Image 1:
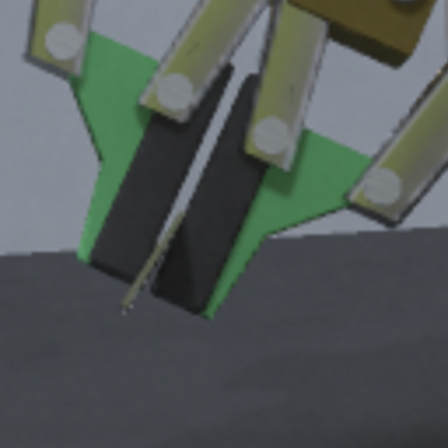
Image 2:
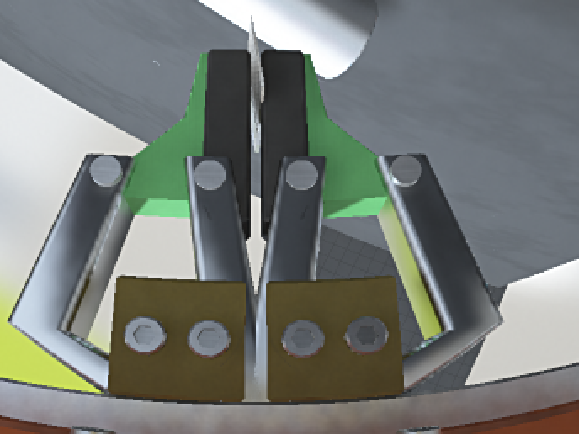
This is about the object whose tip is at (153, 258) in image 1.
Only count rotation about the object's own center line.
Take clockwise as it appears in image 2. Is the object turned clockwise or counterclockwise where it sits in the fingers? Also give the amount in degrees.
counterclockwise, 8°
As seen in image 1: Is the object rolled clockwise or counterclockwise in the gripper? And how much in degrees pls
clockwise, 8°
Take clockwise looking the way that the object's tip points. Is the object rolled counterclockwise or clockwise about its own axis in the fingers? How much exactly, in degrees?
counterclockwise, 8°
